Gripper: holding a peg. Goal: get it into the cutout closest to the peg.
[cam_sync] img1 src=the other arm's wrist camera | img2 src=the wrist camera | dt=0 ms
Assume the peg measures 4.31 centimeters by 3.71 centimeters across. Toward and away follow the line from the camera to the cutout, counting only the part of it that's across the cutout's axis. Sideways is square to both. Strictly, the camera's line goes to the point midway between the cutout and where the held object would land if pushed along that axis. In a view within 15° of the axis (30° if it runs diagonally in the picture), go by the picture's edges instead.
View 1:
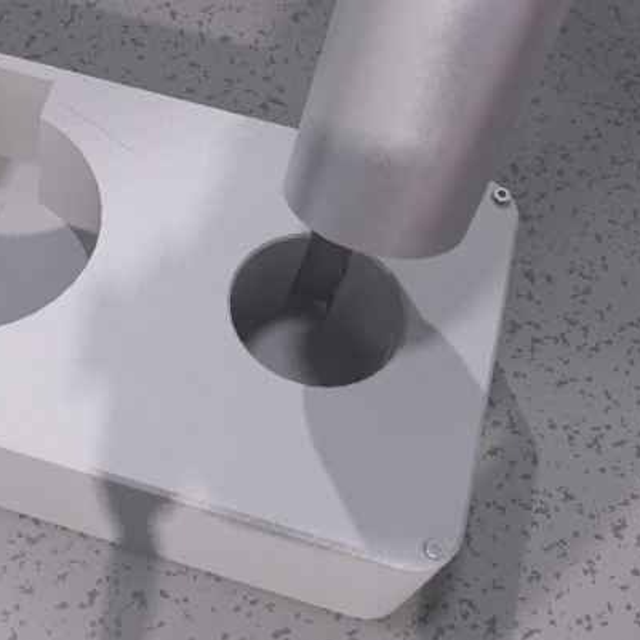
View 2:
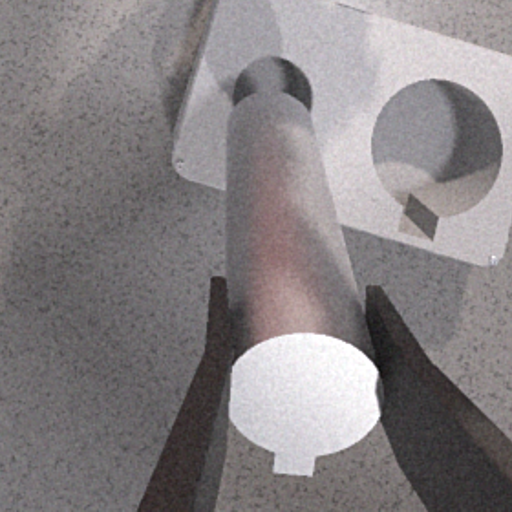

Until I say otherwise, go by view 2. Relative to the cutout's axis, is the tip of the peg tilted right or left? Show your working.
Tip at (269, 130)
50 mm back along its center line: (280, 215)
If it were straight, that would be at (293, 166)
The difference has a component of 12.2 px left
At about 2.94 px/mm, that's 12.2 / 2.94 = 4.1 mm
Its rear end leans asin(4.1 / 50) = 5° that way, so its tip points right
Answer: right
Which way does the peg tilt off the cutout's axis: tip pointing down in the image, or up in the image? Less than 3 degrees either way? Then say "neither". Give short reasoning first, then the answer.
Tip at (269, 130)
50 mm back along its center line: (280, 215)
If it were straight, that would be at (293, 166)
The difference has a component of 51.2 px down in the image
At about 3.09 px/mm, that's 51.2 / 3.09 = 16.6 mm
Its rear end leans asin(16.6 / 50) = 19° that way, so its tip points up in the image
Answer: up
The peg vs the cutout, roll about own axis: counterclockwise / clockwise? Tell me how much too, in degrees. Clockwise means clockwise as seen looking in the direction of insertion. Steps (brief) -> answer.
Across its tip, its midline runs from (226, 126) to (312, 133)
Matched to the cutout, that would run from (228, 118) to (310, 142)
So it's rolled about 13° counterclockwise
Answer: counterclockwise, 13 degrees
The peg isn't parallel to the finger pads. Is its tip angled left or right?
right
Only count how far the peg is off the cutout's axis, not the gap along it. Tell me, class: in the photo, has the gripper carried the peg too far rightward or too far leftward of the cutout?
It has carried it too far leftward.
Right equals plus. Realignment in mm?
5.9 mm
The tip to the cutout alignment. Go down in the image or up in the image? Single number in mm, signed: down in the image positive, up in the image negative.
-9.0
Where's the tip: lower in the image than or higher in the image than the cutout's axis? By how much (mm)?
lower, 9.0 mm
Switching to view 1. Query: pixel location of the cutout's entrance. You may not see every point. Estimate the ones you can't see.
(317, 308)
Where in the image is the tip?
(374, 202)
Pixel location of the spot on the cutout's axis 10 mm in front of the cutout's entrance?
(329, 283)
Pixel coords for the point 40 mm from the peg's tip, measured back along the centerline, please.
(447, 8)
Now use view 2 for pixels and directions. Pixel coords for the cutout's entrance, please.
(273, 97)
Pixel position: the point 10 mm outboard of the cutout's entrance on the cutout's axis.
(276, 101)
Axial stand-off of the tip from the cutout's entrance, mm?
25.8 mm
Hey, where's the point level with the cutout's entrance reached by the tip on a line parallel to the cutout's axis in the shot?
(260, 116)
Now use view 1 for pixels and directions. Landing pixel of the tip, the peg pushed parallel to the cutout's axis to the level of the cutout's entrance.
(341, 273)
